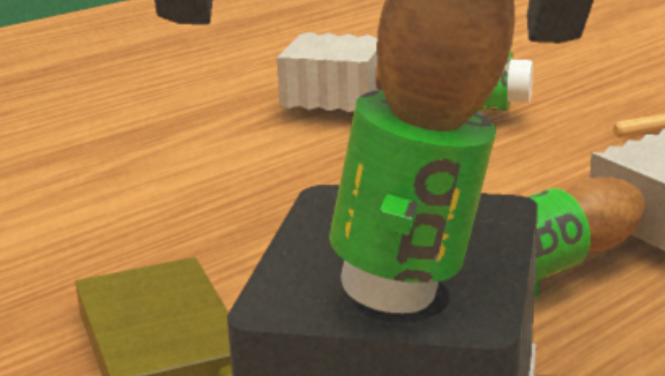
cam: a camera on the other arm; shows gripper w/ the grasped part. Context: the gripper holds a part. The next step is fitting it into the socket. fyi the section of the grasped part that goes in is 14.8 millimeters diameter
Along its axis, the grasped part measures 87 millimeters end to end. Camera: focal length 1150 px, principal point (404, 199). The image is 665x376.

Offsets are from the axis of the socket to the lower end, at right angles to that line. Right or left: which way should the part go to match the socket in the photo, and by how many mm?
Right, 2 mm
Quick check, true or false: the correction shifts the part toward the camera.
False
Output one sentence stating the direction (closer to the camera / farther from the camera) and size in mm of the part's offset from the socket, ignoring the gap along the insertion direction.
The part is 4 mm closer to the camera.
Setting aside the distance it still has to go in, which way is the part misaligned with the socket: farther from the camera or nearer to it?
Nearer
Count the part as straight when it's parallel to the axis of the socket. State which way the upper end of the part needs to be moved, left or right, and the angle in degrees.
Left, 12 degrees
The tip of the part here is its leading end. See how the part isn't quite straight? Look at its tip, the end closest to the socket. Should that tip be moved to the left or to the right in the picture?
Right
